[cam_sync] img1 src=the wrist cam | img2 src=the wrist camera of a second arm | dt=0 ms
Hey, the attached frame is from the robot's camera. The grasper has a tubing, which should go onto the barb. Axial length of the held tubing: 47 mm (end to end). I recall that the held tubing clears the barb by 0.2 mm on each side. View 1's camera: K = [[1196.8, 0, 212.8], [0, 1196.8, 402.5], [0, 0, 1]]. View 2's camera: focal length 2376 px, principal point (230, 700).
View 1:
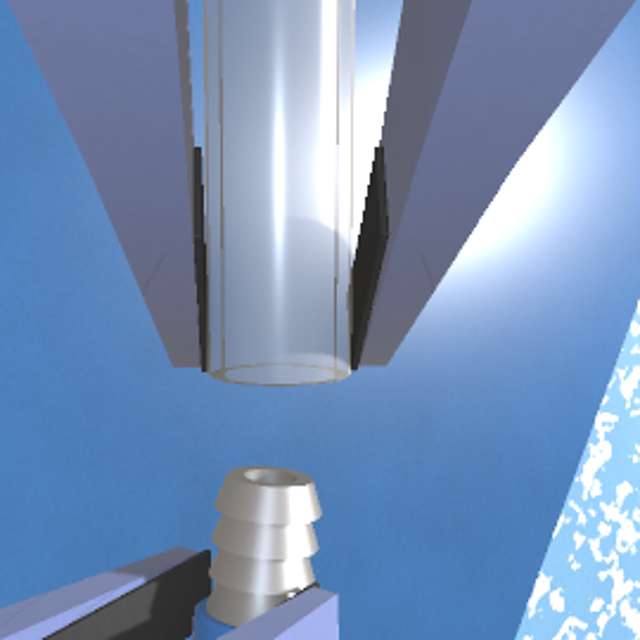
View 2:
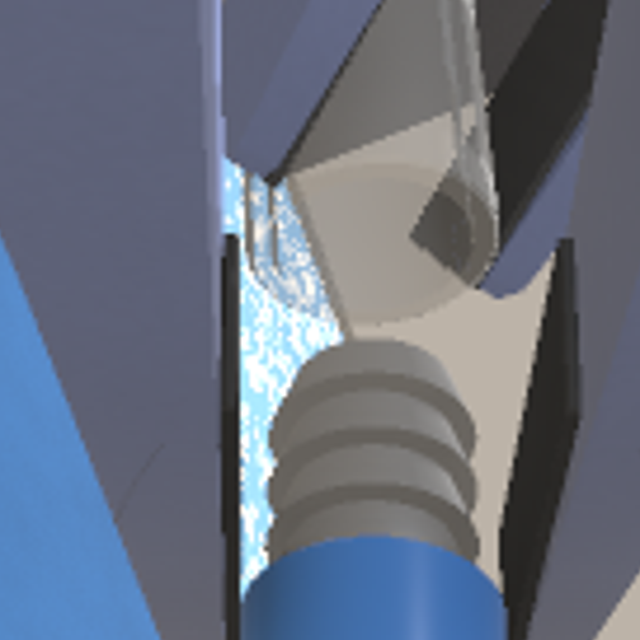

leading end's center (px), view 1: (279, 374)
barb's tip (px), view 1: (270, 476)
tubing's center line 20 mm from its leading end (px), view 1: (279, 203)
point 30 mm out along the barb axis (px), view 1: (292, 225)
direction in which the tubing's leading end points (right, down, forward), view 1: [0.01, 0.98, 0.19]
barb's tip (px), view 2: (372, 391)
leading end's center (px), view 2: (372, 247)
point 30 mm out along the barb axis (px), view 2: (372, 67)
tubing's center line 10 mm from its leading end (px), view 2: (363, 135)
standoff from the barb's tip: 12.5 mm
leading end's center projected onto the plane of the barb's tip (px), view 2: (372, 390)
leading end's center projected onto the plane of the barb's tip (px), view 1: (270, 476)

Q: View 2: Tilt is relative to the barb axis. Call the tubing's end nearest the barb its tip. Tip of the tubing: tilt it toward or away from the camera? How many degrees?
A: Toward, 3°

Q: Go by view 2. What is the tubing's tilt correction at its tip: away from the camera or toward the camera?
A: The tip needs 3° toward the camera.

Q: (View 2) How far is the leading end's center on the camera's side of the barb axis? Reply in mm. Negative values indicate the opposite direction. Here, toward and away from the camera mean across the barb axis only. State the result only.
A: 0.1

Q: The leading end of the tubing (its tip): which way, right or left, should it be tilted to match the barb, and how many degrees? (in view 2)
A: Left, 4°

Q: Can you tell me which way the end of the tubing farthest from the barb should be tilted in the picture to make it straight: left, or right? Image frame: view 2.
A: Right
